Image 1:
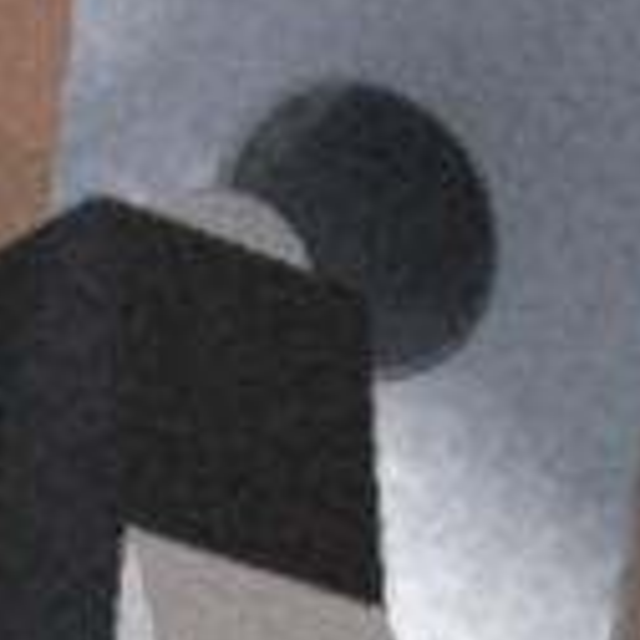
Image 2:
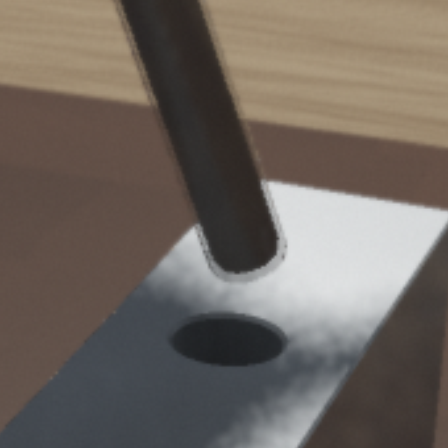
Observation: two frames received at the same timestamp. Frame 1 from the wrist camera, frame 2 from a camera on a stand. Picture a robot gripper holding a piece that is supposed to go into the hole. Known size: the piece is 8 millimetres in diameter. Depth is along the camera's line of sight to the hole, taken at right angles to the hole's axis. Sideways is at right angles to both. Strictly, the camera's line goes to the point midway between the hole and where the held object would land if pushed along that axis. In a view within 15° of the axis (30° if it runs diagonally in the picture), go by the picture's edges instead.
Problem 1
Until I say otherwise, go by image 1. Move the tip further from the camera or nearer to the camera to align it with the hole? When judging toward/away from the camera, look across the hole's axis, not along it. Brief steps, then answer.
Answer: Image 1: tip at (210,294), hole at (353,229)
Image 2: tip at (250,261), hole at (227,338)
Let g be the gap along the axis, d the offset away from image 1's camera, and s the offset downward in image 1
s ≈ -0.6 mm
In image 1 it looks 5.7 mm out along the axis: 0.49 g + 0.87 d = 5.7
In image 2 it looks 7.7 mm out along the axis: 0.9 g + 0.19 d + 0.4 s = 7.7
Solving: g = 8.4 mm, d = 1.8 mm
So: Nearer
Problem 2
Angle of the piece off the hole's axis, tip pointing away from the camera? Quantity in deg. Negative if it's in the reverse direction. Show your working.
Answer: If it were straight, the piece would be seen about 31° from end-on
It's seen about 10° from end-on
Its tail end leans 31 - 10 = 21° nearer to the camera, so its tip points further from the camera
So: 21
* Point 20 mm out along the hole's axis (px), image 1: (105,377)
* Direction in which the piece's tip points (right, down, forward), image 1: [0.22, 0.02, 0.97]
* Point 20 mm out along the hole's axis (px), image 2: (237,152)
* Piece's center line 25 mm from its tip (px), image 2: (175,44)
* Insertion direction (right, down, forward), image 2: [-0.01, 0.91, 0.42]
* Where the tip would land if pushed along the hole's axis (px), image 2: (245,338)
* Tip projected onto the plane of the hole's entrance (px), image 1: (310,235)
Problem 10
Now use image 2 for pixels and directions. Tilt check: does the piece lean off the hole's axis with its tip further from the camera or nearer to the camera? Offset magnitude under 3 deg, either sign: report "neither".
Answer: Further
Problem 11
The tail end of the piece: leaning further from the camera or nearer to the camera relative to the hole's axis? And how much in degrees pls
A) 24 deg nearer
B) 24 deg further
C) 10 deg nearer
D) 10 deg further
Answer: C
